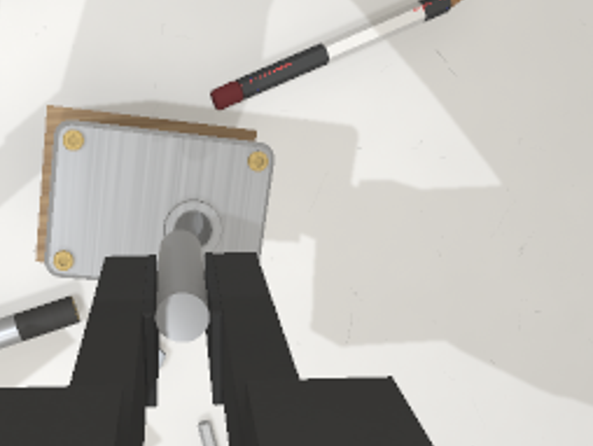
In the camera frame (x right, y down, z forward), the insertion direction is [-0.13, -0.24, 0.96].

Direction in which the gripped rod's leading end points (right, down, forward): [0.00, -0.37, 0.93]
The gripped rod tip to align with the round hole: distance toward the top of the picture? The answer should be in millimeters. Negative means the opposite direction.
+0.6
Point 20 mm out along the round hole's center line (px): (205, 241)
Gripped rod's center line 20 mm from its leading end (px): (181, 276)
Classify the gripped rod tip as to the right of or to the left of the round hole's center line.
Left
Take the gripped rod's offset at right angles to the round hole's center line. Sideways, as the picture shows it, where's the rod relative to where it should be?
Too far left
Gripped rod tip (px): (180, 250)
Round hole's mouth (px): (193, 230)
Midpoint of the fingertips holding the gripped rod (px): (181, 292)
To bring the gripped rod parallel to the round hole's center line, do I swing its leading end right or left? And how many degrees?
7° left
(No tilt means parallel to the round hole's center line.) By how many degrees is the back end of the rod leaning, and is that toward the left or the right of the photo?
7°, toward the left.
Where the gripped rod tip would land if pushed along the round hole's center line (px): (166, 233)
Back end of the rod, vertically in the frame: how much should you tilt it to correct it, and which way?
8°, up
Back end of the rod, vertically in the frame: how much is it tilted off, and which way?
8°, down
